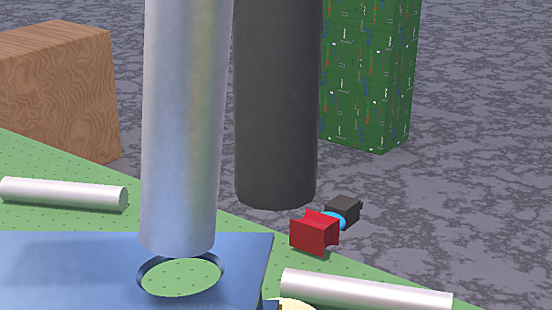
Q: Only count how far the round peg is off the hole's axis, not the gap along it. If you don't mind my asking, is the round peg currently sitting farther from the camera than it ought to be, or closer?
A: farther
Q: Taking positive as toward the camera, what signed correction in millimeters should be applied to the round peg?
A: +4 mm
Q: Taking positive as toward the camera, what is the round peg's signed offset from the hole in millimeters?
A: -4 mm
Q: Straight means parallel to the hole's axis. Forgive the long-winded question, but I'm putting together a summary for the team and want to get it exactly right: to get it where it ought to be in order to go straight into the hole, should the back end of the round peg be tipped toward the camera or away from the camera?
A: Away
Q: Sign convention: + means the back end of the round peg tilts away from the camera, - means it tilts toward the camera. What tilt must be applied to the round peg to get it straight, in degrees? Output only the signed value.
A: +2
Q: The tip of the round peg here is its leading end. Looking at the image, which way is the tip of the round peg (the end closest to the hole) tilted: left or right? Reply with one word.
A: left
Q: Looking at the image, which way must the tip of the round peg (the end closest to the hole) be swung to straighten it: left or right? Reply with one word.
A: right
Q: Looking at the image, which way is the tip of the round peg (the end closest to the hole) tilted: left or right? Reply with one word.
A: left
